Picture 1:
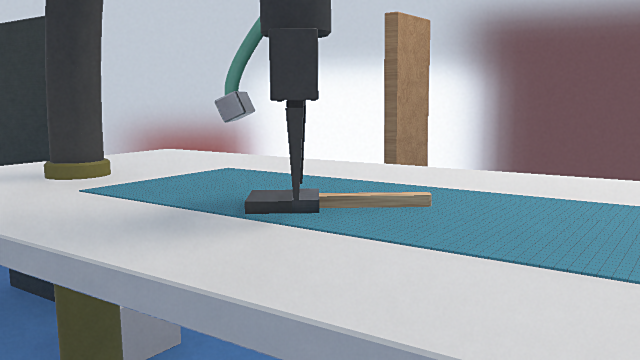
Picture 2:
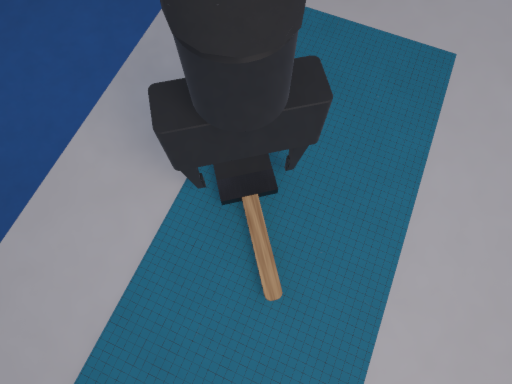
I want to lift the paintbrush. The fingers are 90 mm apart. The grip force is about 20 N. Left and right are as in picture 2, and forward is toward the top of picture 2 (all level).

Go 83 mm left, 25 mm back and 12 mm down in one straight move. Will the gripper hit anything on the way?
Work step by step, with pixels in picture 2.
Path of the gripper's tip: (245, 177) to (171, 202)
Height above the table: 16 mm to 4 mm
After 24 mm, a finger hits the paintbrush at (266, 174).
Answer: Yes.
